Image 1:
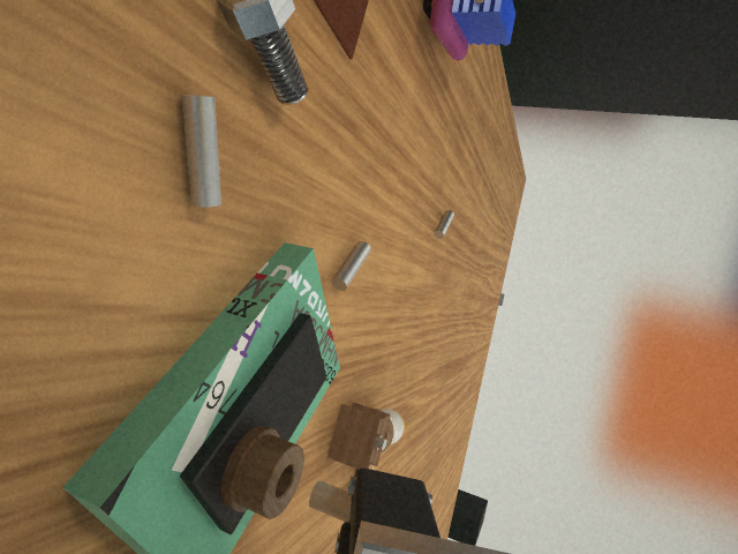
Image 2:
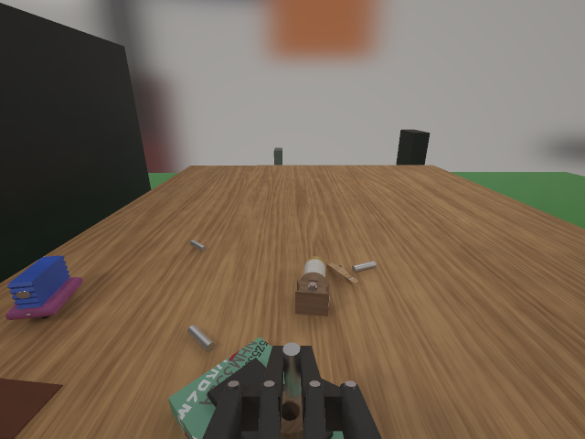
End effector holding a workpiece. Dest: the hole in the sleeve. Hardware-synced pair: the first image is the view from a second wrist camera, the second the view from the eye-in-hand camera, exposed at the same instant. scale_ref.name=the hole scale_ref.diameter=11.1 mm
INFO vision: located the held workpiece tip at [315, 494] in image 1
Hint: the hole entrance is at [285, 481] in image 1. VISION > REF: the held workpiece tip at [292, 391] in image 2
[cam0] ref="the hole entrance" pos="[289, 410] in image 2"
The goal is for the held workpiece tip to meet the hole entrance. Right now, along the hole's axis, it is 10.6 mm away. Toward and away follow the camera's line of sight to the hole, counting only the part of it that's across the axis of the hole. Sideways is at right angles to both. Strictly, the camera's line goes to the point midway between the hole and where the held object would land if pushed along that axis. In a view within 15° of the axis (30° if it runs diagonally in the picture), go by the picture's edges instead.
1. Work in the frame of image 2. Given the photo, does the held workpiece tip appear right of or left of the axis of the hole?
Right
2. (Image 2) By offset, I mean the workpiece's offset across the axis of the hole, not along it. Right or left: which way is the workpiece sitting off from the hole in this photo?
right
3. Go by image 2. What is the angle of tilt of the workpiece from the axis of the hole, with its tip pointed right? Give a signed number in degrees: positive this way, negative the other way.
1.5
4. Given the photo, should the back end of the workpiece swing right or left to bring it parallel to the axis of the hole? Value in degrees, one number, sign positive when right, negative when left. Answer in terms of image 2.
1.5
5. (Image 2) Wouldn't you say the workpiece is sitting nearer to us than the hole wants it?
No
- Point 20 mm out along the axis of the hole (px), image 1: [335, 503]
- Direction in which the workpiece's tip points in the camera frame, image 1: [-0.91, -0.17, 0.37]
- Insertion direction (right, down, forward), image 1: [-0.91, -0.20, 0.37]
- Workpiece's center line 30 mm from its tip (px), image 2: [291, 351]
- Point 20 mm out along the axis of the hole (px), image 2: [289, 385]
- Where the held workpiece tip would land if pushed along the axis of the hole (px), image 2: [292, 403]
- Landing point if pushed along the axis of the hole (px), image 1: [290, 483]
